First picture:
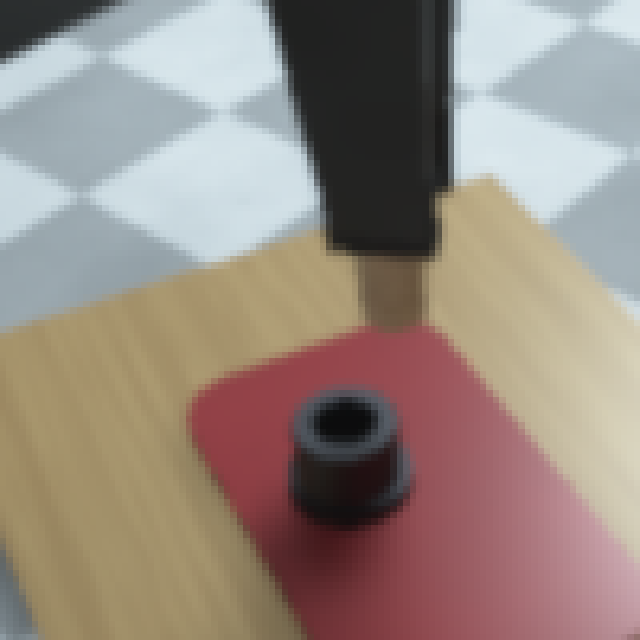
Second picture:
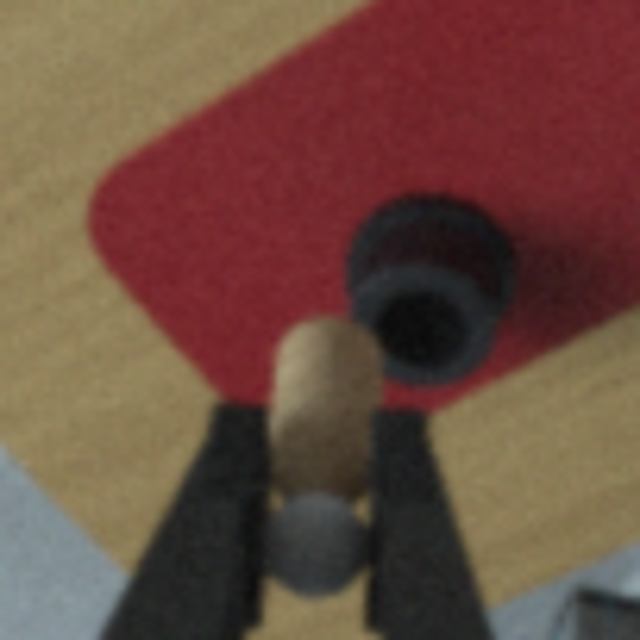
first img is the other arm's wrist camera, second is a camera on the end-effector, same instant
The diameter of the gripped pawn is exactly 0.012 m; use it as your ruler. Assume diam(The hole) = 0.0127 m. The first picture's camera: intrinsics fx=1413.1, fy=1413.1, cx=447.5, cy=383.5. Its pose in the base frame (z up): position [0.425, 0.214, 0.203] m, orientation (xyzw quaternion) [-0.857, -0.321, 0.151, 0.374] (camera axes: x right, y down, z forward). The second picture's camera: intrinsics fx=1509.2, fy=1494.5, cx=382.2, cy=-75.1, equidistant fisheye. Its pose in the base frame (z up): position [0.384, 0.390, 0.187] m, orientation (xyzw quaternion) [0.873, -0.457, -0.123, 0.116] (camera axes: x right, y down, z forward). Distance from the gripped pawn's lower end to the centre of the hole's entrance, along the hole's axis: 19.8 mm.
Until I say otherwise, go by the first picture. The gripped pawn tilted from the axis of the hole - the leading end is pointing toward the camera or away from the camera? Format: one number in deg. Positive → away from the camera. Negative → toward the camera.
+5
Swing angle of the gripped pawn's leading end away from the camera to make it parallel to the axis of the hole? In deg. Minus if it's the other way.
-5
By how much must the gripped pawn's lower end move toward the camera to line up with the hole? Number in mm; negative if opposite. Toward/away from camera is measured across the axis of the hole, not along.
+7
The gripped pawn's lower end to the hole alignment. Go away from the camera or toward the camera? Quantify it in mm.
7 mm toward
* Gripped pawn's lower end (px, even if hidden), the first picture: (394,310)
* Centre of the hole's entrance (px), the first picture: (344,421)
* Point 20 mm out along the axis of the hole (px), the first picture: (337,338)
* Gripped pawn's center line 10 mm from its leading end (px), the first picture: (391,269)
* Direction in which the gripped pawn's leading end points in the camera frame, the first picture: [0.03, 0.67, 0.74]
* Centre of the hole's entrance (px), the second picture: (421,330)
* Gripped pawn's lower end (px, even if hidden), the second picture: (330,357)
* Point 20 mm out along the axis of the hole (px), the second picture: (407,421)
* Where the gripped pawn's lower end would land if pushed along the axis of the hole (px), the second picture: (352,270)
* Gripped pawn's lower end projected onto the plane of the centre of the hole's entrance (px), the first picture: (399,391)
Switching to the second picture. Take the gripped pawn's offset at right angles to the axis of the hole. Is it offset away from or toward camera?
Toward
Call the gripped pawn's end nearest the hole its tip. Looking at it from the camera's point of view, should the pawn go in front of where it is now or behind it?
behind
